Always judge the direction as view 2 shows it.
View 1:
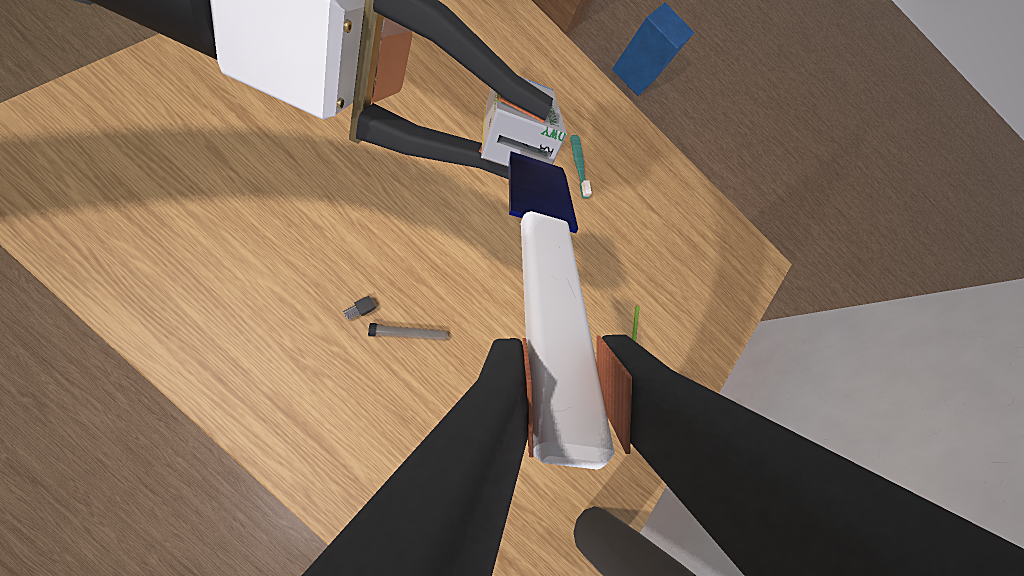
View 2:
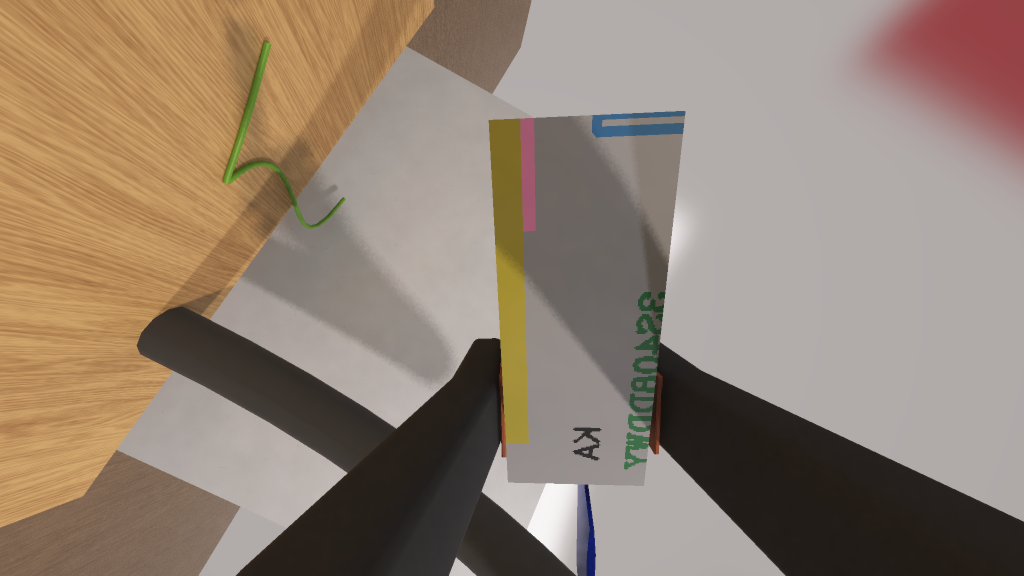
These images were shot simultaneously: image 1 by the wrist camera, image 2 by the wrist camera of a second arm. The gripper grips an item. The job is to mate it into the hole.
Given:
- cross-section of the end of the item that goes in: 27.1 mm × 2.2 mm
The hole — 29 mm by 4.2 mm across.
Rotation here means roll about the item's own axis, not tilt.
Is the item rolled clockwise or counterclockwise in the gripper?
counterclockwise
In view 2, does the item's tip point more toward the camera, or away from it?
toward
